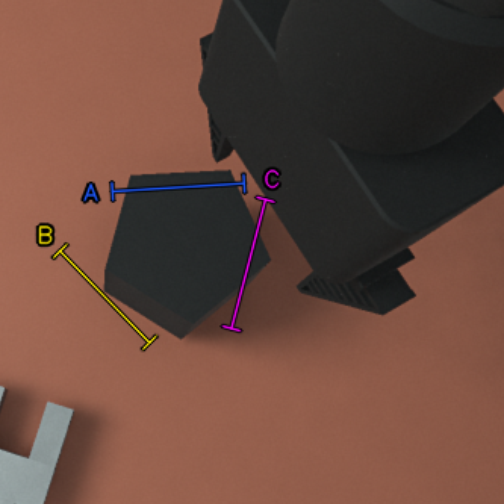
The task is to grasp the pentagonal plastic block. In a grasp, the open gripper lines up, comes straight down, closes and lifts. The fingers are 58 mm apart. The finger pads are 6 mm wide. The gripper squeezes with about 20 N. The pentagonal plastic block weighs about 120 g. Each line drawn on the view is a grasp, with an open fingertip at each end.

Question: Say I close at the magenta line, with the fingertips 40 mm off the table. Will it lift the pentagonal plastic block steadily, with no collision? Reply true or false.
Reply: false
